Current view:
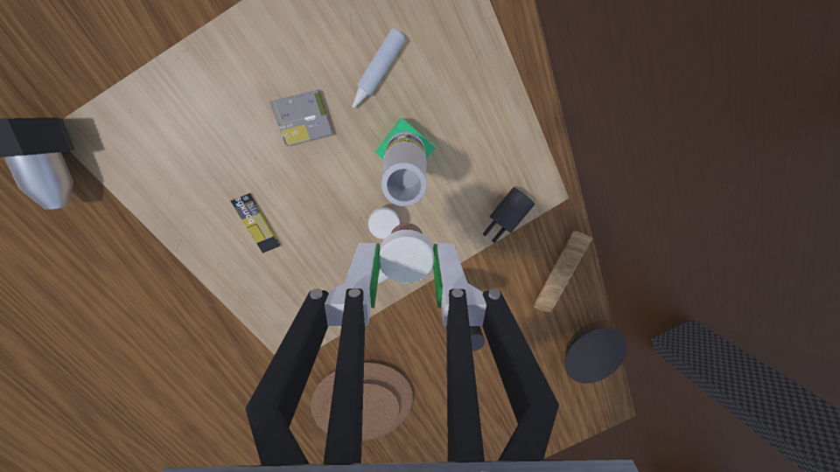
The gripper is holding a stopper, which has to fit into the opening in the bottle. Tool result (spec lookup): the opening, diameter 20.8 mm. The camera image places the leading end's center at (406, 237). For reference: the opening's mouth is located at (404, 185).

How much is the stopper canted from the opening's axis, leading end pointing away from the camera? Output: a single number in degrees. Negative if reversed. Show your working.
Leading end at (406, 237)
20 mm back along its center line: (406, 257)
If it were straight, that would be at (406, 256)
The difference has a component of 1.1 px away from the camera
At about 1.69 px/mm, that's 1.1 / 1.69 = 0.7 mm
Its tail end leans asin(0.7 / 20) = 2° that way, so its leading end points towards the camera
Answer: -2
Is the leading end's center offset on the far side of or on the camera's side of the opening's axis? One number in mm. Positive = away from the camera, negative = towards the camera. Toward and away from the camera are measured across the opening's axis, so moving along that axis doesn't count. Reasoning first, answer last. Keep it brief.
Leading end at (406, 237), opening at (404, 185)
Gap along the axis ≈ 29.0 mm
Pushed straight in, it lands at (407, 215)
Its miss has a component of 29.8 px away from the camera
Scale that way ≈ 1.5 px/mm
Offset = 29.8 / 1.5 = 19.9 mm
Answer: 19.9
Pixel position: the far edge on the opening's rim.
(403, 201)
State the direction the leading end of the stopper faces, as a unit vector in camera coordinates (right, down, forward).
[-0.03, -0.51, 0.86]
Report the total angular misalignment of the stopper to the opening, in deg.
2°
